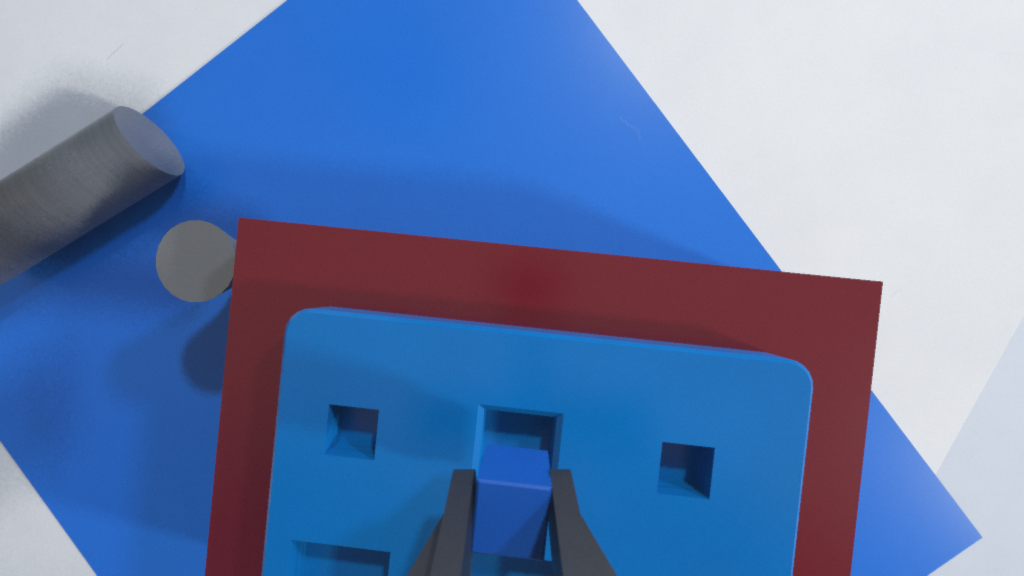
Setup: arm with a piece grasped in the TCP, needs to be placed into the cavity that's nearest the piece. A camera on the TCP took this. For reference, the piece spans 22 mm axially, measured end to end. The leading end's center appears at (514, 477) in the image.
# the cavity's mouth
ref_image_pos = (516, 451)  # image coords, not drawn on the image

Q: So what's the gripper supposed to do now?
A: Move the piece 2.3 mm nearer to the camera. Then guide it straight in.
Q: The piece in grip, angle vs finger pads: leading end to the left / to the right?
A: Right
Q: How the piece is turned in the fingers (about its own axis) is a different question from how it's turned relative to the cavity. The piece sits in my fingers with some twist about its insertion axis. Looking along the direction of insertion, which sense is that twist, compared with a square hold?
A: Clockwise
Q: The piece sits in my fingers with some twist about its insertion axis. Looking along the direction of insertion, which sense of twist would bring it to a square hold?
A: Counterclockwise
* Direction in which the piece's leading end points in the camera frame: [0.04, -0.01, 1.00]
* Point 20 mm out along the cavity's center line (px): (514, 481)
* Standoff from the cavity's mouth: 11.6 mm
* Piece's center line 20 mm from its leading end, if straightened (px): (510, 516)
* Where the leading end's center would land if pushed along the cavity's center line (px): (515, 459)
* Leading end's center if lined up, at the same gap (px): (515, 467)
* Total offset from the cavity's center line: 2.3 mm
